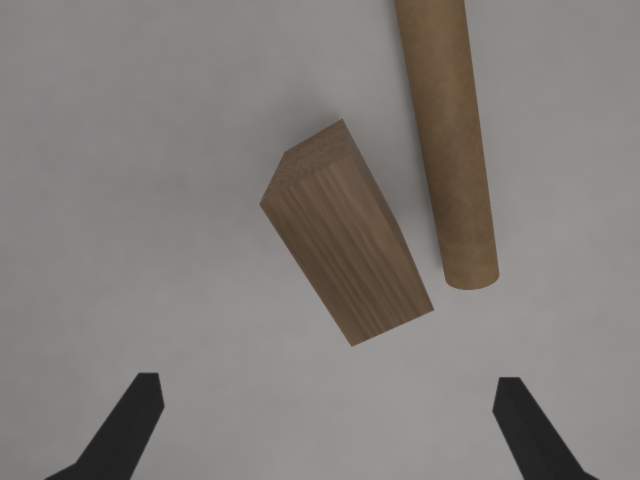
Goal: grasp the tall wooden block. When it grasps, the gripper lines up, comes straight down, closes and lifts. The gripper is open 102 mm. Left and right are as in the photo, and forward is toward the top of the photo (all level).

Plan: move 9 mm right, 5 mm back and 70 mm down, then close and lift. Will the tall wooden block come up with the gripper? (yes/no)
no
